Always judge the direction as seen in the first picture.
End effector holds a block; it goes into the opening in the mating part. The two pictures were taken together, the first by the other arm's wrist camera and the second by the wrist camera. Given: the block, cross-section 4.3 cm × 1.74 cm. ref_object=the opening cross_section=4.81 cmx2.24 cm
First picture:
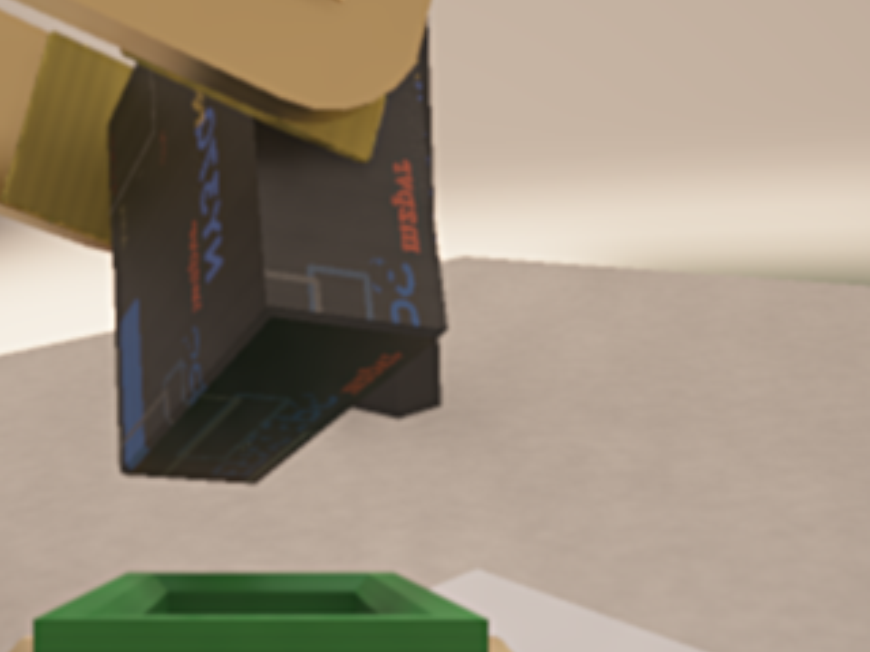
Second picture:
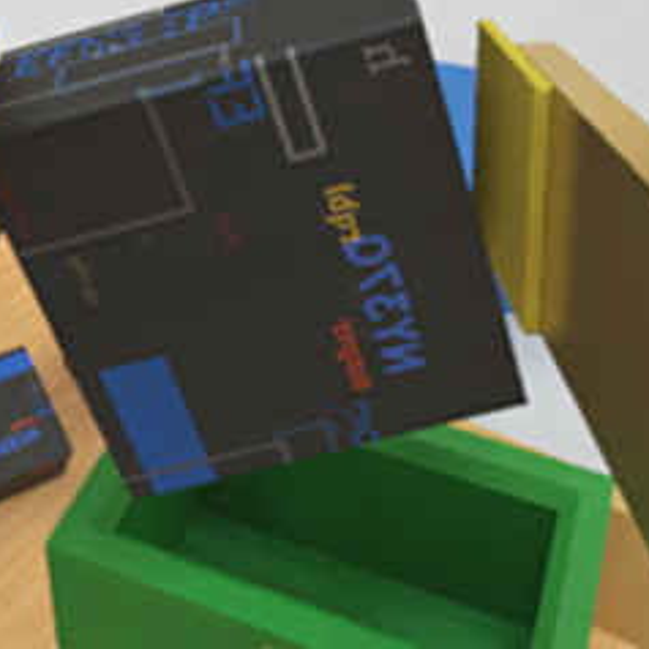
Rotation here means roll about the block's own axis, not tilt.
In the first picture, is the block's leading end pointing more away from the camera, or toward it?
Toward
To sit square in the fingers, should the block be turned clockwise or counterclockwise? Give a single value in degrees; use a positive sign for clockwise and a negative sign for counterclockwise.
1
